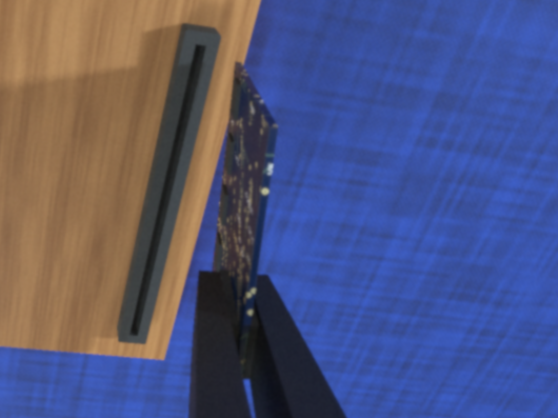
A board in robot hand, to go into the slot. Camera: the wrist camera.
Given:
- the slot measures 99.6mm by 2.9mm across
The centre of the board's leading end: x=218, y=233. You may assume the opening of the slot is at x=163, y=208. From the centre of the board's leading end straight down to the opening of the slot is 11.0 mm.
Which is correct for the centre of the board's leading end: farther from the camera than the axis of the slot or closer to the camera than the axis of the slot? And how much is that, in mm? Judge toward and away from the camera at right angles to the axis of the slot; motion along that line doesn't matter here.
7.0 mm farther

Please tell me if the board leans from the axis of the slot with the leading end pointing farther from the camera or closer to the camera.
farther

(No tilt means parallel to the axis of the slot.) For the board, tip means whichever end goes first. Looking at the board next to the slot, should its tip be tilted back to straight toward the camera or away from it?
Its tip should be tilted back toward the camera.

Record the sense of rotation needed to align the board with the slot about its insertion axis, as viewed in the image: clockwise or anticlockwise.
clockwise

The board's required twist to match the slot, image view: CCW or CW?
CW
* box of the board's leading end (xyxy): [201, 71, 239, 366]
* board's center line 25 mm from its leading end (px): x=226, y=275
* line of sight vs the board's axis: 25.8 degrees
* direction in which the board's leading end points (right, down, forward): [0.07, -0.40, 0.91]
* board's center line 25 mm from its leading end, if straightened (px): x=237, y=285
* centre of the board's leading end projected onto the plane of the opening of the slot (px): x=211, y=214
